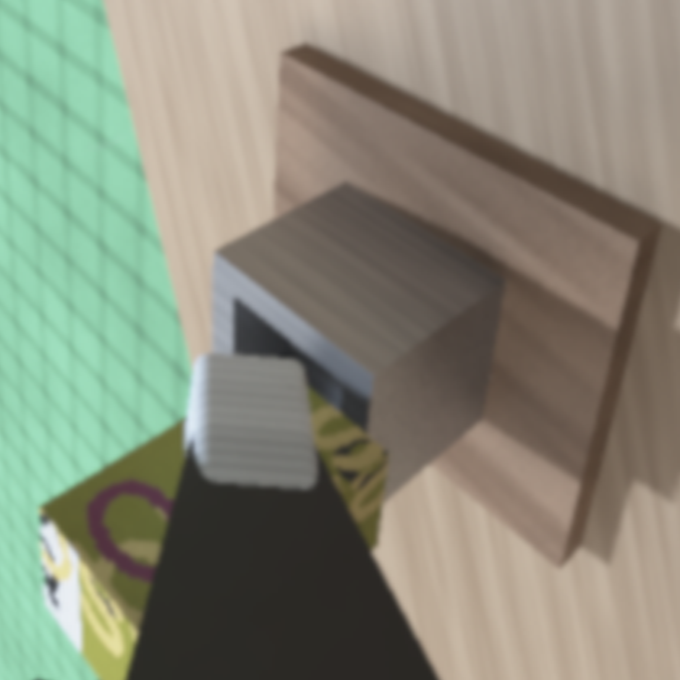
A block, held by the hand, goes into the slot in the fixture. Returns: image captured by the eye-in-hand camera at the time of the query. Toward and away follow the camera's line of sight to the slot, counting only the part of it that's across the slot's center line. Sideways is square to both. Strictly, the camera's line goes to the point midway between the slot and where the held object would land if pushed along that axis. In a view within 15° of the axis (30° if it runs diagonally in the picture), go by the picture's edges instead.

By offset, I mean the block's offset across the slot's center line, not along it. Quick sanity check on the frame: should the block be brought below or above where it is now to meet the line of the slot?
Above
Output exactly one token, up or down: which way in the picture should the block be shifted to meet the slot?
up
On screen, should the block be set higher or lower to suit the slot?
higher
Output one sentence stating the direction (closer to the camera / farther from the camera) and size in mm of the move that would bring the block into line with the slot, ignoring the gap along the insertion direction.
Move it 5 mm farther from the camera.
